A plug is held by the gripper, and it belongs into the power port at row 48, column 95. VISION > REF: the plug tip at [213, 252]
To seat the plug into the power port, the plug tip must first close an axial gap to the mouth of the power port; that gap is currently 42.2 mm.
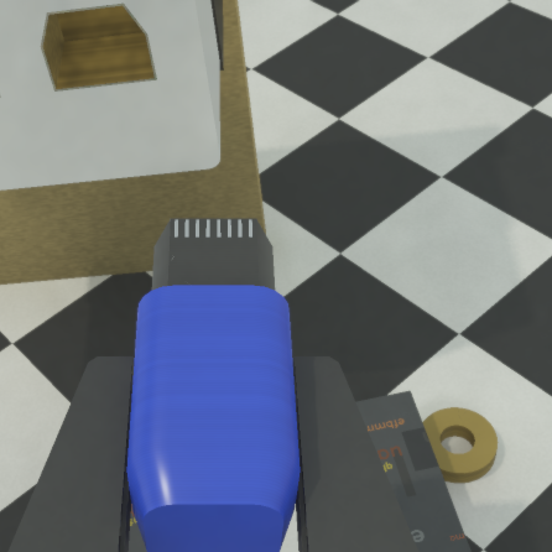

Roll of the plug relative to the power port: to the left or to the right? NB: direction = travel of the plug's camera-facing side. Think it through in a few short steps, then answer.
Across its leading end, its midline runs from [154, 252] to [272, 252]
Matched to the power port, that would run from [155, 257] to [272, 246]
So it's rolled about 8° to the right
Answer: right

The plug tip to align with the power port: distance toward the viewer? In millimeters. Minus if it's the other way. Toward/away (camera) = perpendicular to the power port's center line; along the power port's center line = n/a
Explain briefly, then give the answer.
Leading end at [213, 252], power port at [95, 48]
Gap along the axis ≈ 42.2 mm
Pushed straight in, it lands at [213, 79]
Its miss has a component of 20.3 px away from the viewer
Scale that way ≈ 4.97 px/mm
Offset = 20.3 / 4.97 = 4.1 mm
Answer: +4.1

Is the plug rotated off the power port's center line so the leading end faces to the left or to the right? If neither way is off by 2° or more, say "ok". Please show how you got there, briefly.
Leading end at [213, 252]
30 mm back along its center line: [213, 423]
If it were straight, that would be at [213, 422]
The difference has a component of 0.0 px to the right
At about 7.91 px/mm, that's 0.0 / 7.91 = 0.0 mm
Its back end leans asin(0.0 / 30) = 0° that way
Answer: ok

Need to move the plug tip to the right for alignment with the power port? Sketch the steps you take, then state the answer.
Leading end at [213, 252], power port at [95, 48]
Gap along the axis ≈ 42.2 mm
Pushed straight in, it lands at [213, 79]
Its miss has a component of 119.6 px to the right
Scale that way ≈ 5.81 px/mm
Offset = 119.6 / 5.81 = 20.6 mm
Answer: no

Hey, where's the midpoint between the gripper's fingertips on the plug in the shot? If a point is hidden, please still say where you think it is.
[213, 364]

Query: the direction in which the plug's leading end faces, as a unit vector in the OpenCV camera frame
[0.00, -0.78, 0.63]

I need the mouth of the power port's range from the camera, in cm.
16.6 cm

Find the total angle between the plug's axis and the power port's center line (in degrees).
0
